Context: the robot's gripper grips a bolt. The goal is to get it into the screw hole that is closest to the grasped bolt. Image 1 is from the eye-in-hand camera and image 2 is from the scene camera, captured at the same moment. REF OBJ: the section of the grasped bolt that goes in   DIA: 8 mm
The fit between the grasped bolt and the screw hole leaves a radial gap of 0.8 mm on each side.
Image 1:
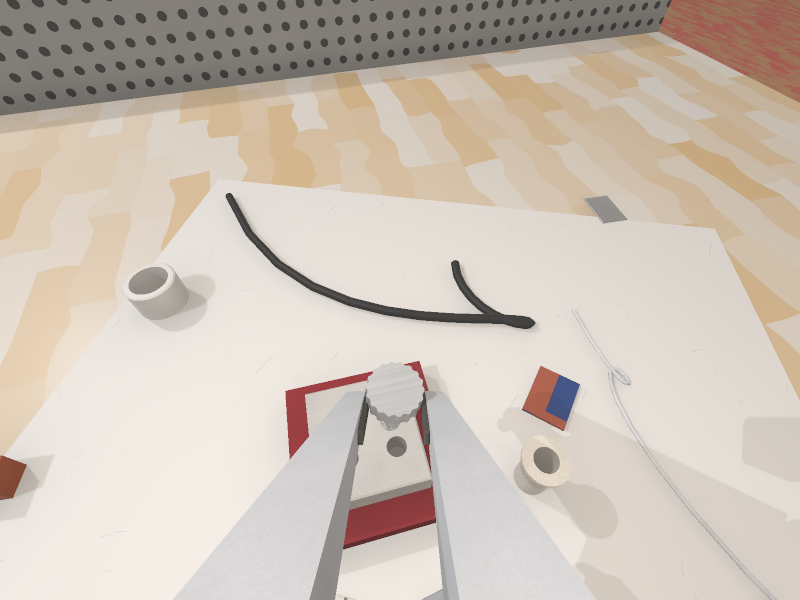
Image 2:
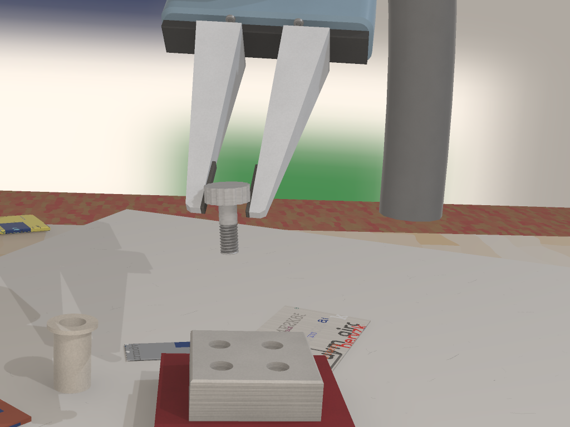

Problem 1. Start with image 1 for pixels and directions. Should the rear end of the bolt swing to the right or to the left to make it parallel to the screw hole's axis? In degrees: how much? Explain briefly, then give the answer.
Leading end at (390, 421)
20 mm back along its center line: (393, 399)
If it were straight, that would be at (388, 399)
The difference has a component of 5.1 px to the right
At about 2.92 px/mm, that's 5.1 / 2.92 = 1.7 mm
Its rear end leans asin(1.7 / 20) = 5° that way, so its leading end points to the left
Final answer: left, 5°
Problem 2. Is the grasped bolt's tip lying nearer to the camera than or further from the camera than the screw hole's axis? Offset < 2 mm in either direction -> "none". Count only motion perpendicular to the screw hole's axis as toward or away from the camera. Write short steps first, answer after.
Image 1: leading end at (390, 421), screw hole at (396, 446)
Image 2: leading end at (229, 252), screw hole at (219, 344)
Let g be the gap along the axis, d the offset away from image 1's camera, and s the offset to the right in image 1
s ≈ -2.1 mm
In image 1 it looks 9.2 mm out along the axis: 0.3 g + 0.95 d + 0.02 s = 9.2
In image 2 it looks 38.4 mm out along the axis: 0.93 g - 0.37 d + 0.04 s = 38.4
Solving: g = 40.2 mm, d = -3.0 mm
Final answer: nearer
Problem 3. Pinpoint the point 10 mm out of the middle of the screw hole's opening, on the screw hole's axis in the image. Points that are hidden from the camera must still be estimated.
(396, 439)
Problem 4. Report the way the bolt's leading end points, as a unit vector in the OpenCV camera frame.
[-0.08, 0.62, 0.78]
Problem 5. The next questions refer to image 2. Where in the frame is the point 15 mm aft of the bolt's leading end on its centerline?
(228, 218)
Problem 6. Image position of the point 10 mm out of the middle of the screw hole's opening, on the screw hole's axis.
(220, 322)
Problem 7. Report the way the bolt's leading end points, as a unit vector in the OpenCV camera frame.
[0.03, 0.98, 0.20]
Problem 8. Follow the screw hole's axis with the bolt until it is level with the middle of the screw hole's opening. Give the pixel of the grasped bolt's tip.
(225, 342)
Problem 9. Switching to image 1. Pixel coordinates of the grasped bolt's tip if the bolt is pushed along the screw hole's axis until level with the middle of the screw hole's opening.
(392, 453)
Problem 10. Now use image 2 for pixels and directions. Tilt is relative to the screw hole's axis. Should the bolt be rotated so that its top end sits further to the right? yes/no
yes
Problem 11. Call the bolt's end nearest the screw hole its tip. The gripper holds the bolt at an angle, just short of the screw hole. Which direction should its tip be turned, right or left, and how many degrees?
Left, 5 degrees
